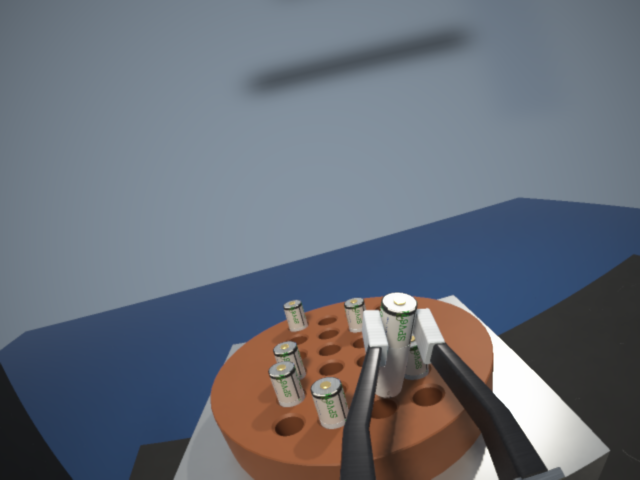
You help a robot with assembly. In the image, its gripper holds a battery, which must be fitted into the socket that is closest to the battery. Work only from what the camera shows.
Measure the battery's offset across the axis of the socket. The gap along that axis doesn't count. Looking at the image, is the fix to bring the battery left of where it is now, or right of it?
The fix is to bring it left.
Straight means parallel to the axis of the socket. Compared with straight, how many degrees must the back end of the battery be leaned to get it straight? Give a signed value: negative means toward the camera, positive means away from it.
+11°
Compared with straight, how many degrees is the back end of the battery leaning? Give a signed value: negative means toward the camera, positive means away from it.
-11°
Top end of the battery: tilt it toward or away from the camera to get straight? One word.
away
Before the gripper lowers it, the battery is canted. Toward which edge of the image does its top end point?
Right
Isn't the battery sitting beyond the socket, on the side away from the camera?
Yes
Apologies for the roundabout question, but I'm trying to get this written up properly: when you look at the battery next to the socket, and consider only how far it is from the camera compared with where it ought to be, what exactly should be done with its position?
Move it closer to the camera
